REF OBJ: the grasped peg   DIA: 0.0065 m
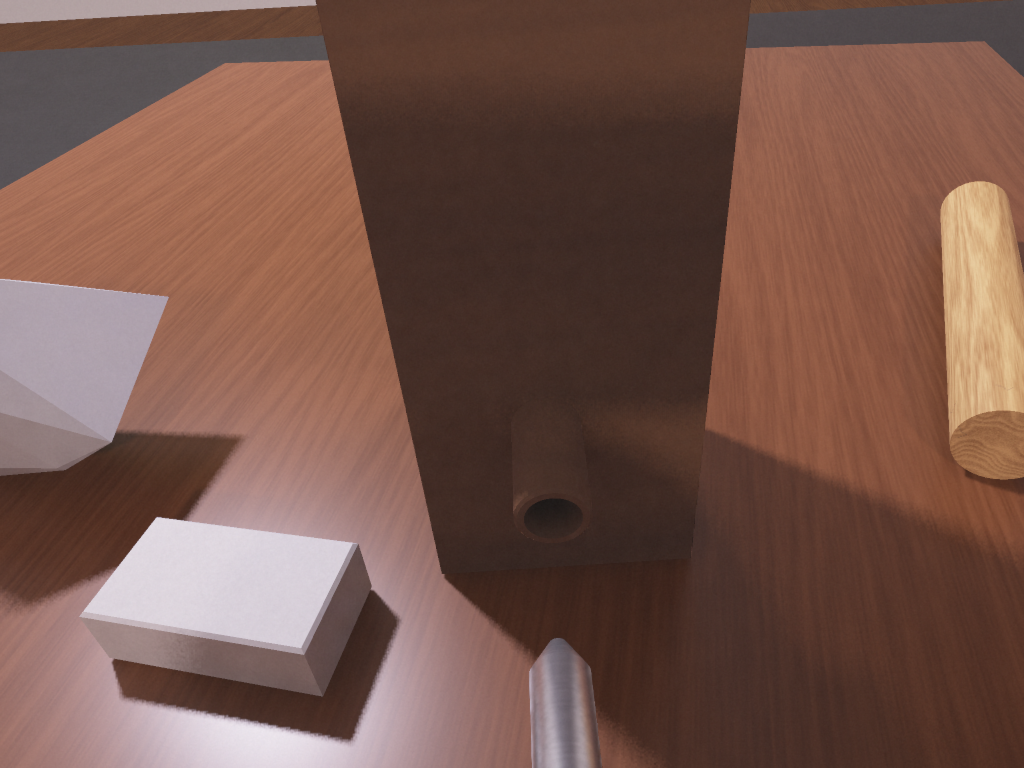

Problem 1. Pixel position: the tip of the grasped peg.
[557, 644]
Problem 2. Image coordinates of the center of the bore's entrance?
[553, 518]
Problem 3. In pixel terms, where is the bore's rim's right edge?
[583, 516]
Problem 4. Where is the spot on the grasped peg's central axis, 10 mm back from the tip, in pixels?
[564, 728]
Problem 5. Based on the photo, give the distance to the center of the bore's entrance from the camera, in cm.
9.4 cm
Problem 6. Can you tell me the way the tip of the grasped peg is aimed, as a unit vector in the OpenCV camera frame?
[-0.01, -0.52, 0.85]
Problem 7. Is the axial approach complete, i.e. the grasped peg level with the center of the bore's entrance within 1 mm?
No
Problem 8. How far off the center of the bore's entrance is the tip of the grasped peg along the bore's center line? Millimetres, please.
16.7 mm
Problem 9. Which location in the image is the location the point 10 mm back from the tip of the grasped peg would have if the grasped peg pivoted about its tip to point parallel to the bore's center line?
[564, 734]
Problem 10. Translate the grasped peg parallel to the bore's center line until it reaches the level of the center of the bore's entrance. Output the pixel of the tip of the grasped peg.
[549, 527]
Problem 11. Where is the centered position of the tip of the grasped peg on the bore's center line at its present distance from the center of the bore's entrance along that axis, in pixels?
[562, 636]
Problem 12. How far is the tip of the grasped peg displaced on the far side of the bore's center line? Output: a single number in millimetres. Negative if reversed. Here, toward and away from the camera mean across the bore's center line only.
1.5
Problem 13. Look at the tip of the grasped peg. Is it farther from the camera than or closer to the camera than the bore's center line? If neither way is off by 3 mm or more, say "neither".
neither
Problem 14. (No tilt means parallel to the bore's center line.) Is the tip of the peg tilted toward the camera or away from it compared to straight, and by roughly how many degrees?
Away from the camera, 7°
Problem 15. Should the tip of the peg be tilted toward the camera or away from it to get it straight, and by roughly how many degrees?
Toward the camera, 7°
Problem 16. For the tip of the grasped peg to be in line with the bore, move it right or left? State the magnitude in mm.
Right, 0.6 mm
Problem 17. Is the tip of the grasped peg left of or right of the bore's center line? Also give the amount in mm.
Left, 0.6 mm
